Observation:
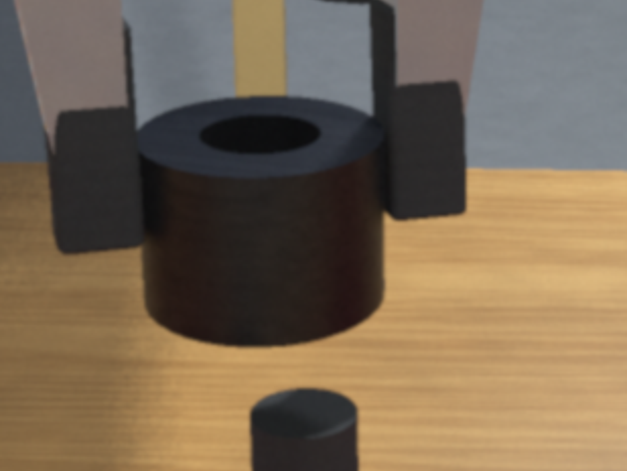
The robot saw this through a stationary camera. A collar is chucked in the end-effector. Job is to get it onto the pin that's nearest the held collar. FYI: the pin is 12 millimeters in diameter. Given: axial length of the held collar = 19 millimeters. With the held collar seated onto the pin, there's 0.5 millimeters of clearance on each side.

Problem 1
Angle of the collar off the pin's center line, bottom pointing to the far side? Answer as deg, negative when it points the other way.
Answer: 0

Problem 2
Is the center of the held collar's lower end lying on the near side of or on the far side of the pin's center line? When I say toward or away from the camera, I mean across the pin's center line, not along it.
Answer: far side
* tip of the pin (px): x=304, y=412
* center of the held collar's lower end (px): x=265, y=296
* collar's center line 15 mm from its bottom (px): x=261, y=171
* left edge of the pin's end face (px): x=249, y=414
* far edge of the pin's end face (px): x=302, y=387
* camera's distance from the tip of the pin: 20.6 cm
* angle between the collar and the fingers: 6°
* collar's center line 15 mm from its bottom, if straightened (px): x=262, y=170
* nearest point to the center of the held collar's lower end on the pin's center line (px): x=302, y=317
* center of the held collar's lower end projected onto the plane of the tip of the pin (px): x=268, y=390
